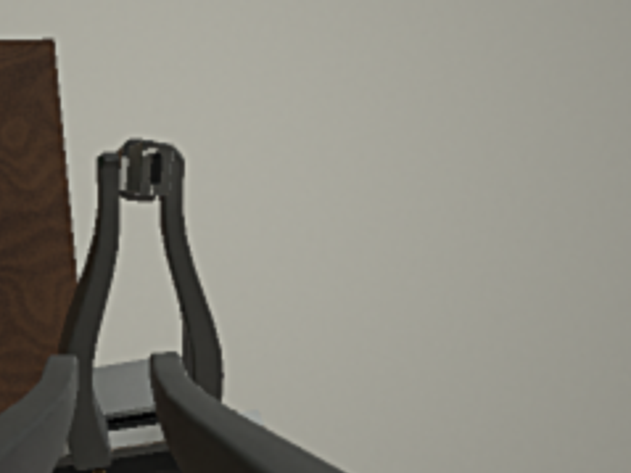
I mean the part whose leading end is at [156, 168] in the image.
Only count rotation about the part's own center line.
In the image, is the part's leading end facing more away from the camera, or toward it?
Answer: toward
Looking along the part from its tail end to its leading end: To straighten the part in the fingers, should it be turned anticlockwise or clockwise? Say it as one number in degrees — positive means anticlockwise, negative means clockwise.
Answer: -11
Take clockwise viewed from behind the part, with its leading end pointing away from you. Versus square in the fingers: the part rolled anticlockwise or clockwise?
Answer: anticlockwise
